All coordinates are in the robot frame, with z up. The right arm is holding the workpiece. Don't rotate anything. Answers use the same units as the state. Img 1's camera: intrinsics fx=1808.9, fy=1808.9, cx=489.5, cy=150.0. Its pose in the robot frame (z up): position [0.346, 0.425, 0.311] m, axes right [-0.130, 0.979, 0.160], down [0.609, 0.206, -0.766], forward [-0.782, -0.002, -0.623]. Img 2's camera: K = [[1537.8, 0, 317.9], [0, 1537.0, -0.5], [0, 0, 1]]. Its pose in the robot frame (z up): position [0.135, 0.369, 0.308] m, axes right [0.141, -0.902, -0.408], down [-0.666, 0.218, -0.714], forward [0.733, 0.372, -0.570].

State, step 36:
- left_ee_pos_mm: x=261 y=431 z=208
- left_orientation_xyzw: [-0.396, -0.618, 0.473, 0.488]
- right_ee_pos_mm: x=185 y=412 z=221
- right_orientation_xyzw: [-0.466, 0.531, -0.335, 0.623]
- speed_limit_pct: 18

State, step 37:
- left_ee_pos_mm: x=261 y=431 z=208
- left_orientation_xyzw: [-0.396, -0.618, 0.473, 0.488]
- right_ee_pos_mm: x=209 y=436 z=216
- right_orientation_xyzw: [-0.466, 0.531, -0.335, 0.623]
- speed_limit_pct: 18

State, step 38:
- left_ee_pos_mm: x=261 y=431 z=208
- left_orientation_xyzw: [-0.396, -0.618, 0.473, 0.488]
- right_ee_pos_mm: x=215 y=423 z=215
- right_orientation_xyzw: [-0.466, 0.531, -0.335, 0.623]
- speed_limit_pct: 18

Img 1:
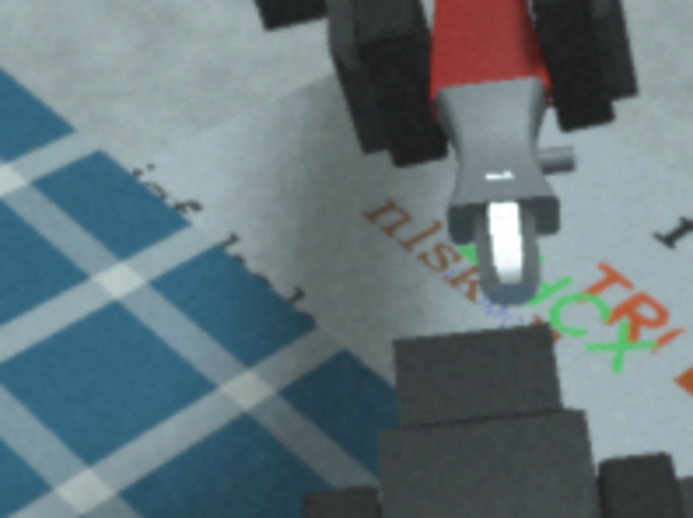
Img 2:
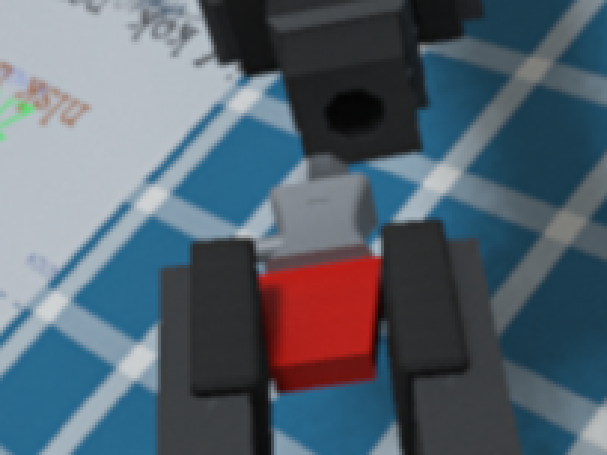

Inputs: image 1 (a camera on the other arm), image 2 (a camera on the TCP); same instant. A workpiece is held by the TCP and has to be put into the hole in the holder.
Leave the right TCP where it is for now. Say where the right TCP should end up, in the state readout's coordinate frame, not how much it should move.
x=215 y=423 z=215
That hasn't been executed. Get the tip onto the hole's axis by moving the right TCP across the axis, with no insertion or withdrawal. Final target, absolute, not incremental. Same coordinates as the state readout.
x=216 y=419 z=214
